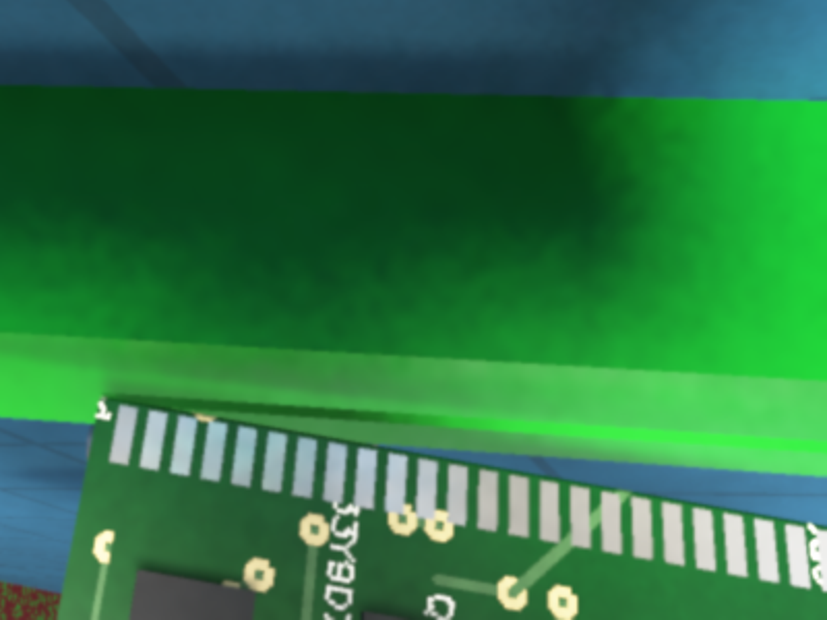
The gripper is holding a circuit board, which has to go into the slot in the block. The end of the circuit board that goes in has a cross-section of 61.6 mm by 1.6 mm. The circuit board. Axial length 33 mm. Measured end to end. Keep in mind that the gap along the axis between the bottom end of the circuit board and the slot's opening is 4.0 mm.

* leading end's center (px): [556, 479]
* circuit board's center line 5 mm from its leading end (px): [557, 560]
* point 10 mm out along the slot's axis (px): [554, 582]
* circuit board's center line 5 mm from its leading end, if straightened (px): [564, 561]
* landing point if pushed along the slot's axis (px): [551, 418]

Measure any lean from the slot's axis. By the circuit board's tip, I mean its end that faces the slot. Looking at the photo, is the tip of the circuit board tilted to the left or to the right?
To the right.

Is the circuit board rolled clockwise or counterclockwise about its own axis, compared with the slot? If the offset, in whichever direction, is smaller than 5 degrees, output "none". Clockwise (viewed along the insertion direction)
clockwise

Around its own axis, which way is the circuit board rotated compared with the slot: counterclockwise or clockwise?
clockwise

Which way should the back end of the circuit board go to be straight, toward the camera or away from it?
Toward the camera, by 2°.

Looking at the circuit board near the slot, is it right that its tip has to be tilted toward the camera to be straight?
No

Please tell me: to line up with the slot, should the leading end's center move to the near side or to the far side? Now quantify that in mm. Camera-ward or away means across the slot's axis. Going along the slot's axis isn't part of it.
3 mm to the far side

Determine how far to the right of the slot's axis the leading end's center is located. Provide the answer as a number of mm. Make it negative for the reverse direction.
+1

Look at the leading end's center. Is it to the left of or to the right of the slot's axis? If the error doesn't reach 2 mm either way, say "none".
none
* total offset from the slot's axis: 3 mm
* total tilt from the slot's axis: 5 degrees
